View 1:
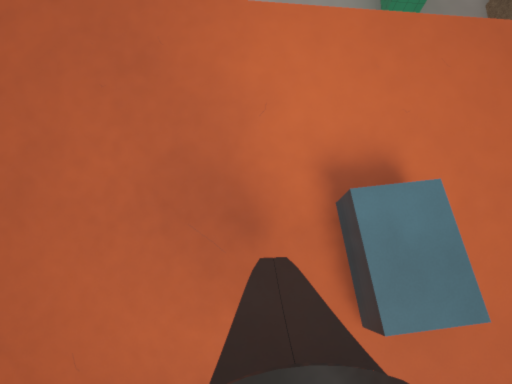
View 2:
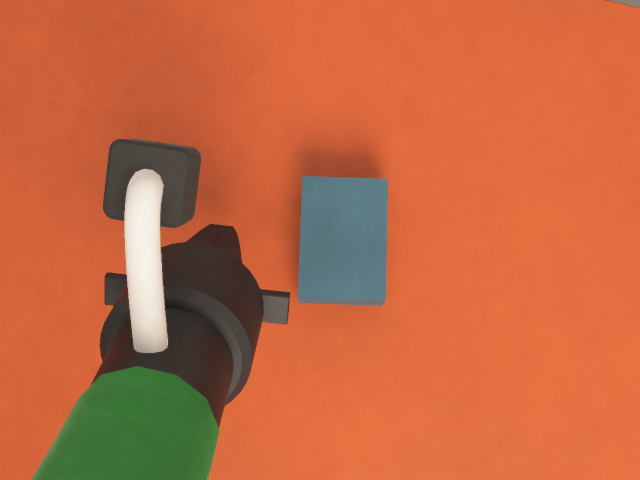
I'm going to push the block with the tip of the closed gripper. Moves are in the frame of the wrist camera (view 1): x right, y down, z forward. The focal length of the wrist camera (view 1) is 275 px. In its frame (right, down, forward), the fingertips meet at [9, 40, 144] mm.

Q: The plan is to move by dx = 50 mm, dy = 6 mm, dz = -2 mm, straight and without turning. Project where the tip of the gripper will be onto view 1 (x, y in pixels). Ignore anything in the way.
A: [370, 281]

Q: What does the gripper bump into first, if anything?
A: The block

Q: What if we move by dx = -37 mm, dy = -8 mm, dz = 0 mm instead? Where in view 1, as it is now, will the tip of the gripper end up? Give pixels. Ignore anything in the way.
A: [202, 254]

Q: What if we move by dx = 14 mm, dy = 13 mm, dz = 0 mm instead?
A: [299, 294]

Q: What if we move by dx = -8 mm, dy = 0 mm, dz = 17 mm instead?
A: [257, 260]

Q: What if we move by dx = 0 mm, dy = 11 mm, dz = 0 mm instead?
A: [273, 289]

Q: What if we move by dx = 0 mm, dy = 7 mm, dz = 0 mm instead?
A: [273, 281]
